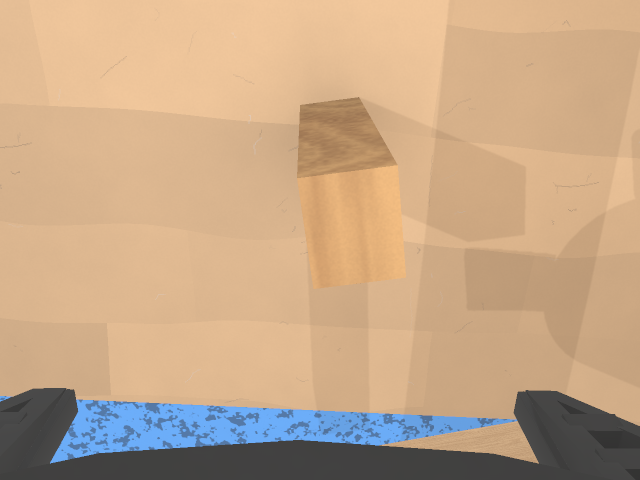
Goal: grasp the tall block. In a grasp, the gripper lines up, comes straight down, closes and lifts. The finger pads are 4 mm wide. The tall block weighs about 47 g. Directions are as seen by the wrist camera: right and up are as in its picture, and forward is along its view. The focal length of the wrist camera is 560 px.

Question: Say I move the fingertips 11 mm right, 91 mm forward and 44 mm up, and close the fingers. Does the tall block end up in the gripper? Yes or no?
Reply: Yes

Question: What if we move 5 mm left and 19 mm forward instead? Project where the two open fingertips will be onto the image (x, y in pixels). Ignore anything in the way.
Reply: (94, 370) and (454, 373)
